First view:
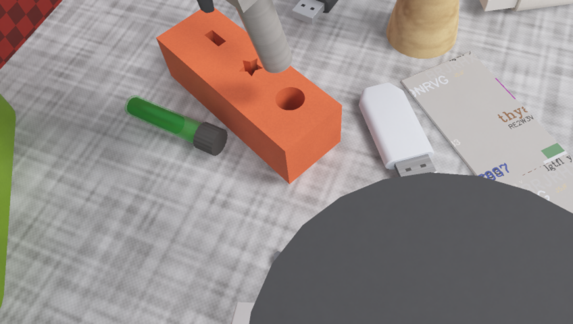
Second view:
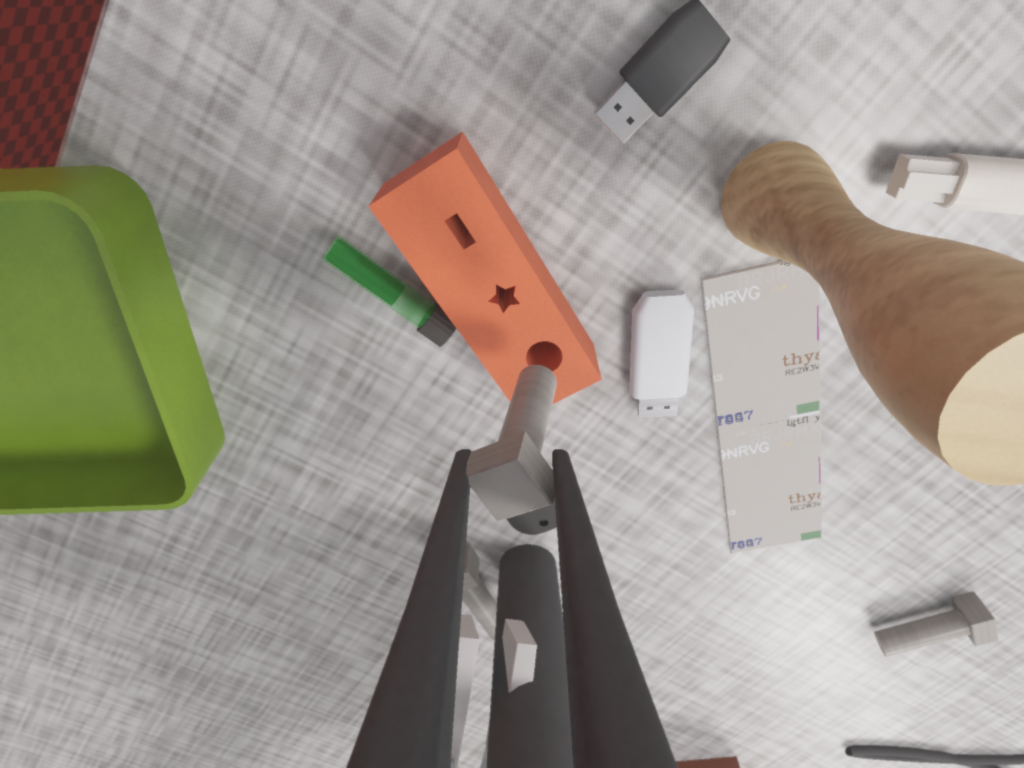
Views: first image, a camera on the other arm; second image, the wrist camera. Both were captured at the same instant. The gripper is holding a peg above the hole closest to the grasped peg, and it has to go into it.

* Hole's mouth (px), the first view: (290, 98)
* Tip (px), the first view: (277, 60)
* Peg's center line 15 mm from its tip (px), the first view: (265, 32)
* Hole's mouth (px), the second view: (544, 357)
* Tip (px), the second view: (537, 381)
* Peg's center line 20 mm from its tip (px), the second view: (525, 423)
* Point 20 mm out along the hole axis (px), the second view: (547, 390)
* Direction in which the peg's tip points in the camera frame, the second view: [0.18, -0.55, 0.81]
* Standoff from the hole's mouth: 19.5 mm
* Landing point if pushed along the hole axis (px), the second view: (535, 349)
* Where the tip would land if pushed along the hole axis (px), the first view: (281, 94)
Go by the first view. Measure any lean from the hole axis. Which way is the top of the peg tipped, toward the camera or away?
toward
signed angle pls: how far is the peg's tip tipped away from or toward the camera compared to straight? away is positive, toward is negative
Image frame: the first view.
+4°
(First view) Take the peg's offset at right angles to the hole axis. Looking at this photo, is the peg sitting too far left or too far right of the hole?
It's sitting too far left.
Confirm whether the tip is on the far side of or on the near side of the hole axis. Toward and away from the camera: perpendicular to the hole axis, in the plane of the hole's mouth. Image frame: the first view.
Far side
